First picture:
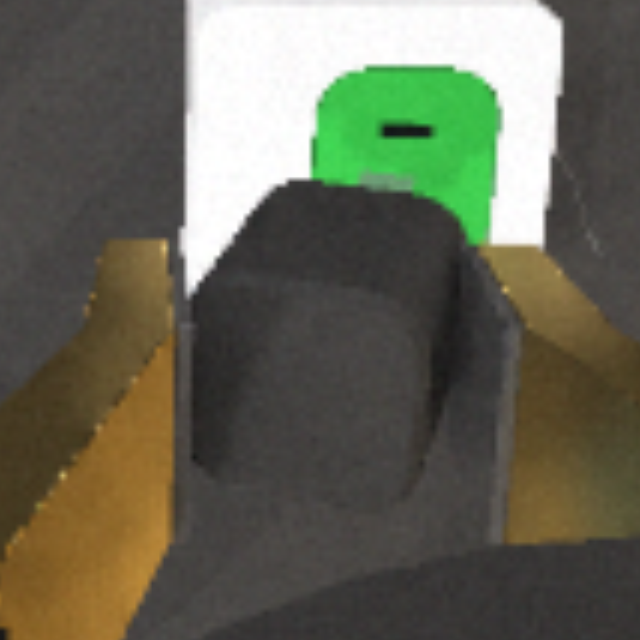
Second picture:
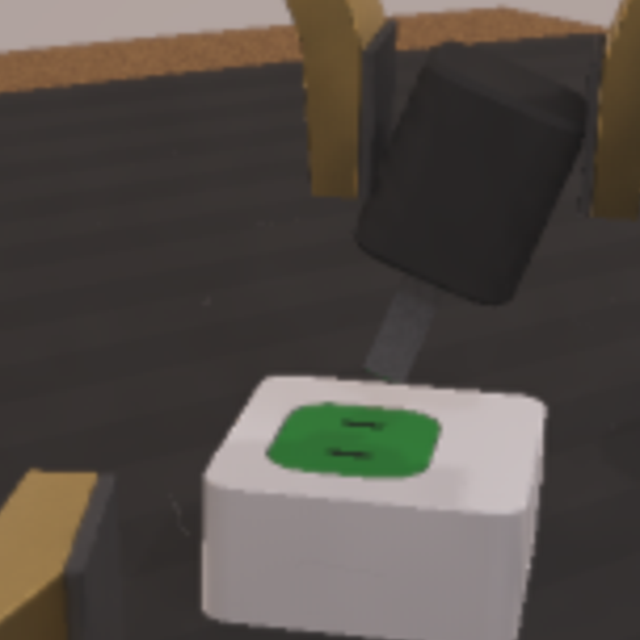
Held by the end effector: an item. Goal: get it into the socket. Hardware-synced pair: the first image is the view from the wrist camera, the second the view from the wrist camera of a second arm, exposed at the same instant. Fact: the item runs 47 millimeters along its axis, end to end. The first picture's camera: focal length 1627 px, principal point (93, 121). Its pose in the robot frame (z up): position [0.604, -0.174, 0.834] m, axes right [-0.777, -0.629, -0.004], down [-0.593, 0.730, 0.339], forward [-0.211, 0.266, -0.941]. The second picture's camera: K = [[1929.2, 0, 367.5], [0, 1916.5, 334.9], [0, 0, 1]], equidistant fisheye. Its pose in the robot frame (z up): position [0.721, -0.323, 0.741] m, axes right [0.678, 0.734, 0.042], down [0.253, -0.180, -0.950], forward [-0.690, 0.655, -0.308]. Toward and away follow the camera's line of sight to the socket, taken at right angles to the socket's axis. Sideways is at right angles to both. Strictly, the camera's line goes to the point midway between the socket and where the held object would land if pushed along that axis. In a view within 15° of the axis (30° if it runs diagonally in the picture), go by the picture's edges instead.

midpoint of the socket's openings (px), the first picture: (403, 176)
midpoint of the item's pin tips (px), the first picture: (385, 226)
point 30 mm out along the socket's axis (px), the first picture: (449, 275)
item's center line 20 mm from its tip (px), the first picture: (353, 289)
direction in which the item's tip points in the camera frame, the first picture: [0.34, -0.30, 0.89]
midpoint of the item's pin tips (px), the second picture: (388, 363)
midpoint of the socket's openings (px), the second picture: (356, 439)
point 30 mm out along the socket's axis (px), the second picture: (364, 247)
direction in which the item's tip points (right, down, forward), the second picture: [-0.37, 0.86, 0.35]
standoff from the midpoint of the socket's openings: 1.19 cm
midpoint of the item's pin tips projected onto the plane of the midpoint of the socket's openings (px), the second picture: (385, 437)
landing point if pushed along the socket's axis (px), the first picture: (370, 190)

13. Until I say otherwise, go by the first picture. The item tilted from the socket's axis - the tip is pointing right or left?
right

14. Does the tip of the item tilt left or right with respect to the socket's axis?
right

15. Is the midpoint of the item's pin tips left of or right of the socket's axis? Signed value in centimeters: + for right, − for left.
-0.46

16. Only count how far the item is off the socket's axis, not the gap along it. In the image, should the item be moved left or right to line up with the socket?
Right

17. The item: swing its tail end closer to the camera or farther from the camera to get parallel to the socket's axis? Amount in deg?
9.8 degrees farther

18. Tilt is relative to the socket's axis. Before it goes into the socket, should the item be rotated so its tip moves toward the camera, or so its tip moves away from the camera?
It should be rotated so its tip moves toward the camera.

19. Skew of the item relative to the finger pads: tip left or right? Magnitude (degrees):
19.8 degrees right
